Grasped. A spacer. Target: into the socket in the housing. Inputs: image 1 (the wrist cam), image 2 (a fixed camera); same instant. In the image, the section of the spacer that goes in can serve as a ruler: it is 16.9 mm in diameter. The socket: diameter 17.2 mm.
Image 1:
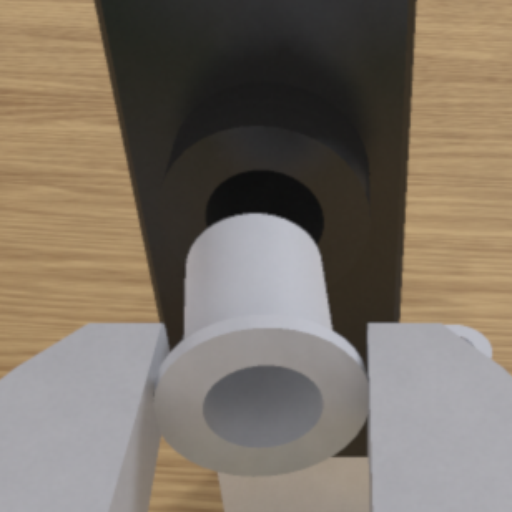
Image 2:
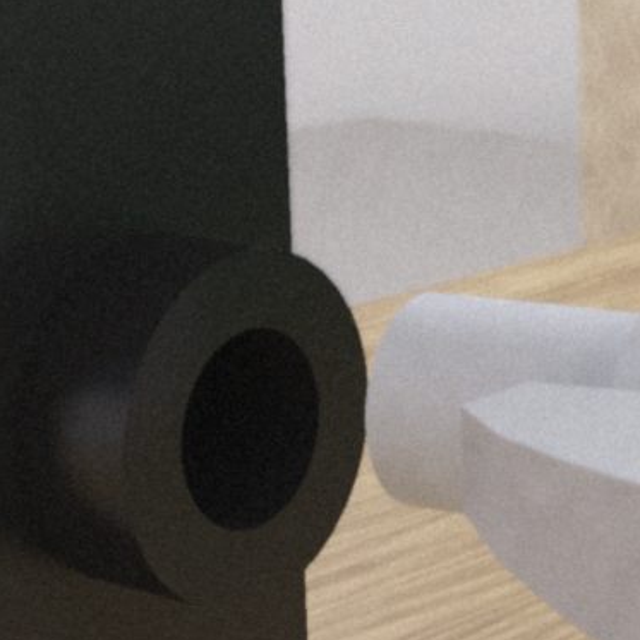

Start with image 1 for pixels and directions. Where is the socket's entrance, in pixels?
[264, 221]
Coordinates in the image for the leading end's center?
[254, 270]
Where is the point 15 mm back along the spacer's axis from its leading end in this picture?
[259, 351]
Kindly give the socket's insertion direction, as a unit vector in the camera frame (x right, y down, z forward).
[0.00, -0.69, 0.73]
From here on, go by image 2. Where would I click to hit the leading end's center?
[423, 398]
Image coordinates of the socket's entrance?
[252, 429]
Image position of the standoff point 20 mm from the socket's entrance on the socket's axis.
[441, 467]
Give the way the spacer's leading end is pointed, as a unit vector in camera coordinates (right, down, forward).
[-0.84, -0.07, 0.54]
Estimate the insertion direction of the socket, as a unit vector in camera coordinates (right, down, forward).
[-0.77, -0.09, 0.63]
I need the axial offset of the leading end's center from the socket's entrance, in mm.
18.1
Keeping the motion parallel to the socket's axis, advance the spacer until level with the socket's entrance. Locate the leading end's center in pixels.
[252, 367]
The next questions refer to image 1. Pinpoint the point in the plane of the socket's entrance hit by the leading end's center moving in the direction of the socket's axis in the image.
[265, 190]
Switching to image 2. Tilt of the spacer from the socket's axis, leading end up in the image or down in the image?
down
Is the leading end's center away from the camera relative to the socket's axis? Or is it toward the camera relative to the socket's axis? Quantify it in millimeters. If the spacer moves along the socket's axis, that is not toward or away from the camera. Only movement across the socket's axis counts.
1.4 mm toward
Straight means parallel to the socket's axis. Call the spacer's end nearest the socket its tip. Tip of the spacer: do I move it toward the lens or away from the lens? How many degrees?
Away from the lens, 6.4°
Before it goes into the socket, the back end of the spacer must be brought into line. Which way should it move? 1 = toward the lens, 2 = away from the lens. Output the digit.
1
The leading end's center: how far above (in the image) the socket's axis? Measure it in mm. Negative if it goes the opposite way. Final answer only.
5.0
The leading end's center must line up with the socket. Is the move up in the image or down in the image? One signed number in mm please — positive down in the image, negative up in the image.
5.0
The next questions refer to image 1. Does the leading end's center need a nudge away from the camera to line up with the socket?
yes
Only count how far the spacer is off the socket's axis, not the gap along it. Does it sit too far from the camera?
No.
